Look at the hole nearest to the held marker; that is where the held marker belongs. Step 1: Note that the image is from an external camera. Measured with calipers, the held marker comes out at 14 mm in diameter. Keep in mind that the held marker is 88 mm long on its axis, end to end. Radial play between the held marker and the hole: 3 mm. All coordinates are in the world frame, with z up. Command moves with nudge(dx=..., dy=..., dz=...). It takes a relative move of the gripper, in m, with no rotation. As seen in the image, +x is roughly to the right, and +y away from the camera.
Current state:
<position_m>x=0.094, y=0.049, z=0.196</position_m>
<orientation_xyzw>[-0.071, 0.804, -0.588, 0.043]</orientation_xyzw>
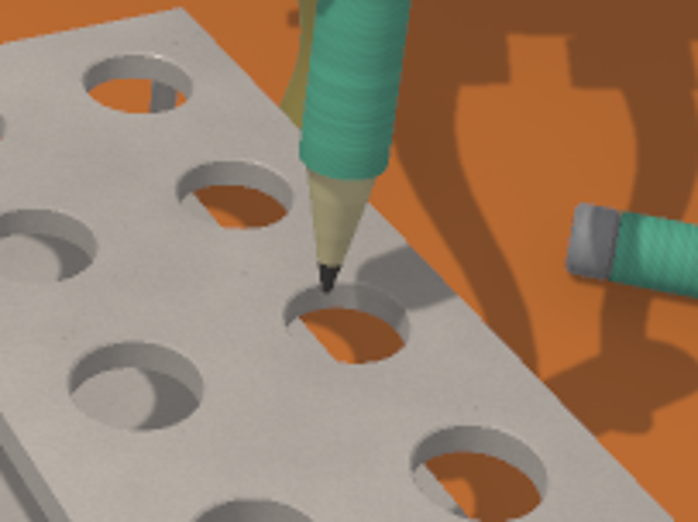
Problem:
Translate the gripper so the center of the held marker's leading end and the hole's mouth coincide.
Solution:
nudge(dx=0.004, dy=-0.002, dz=-0.004)
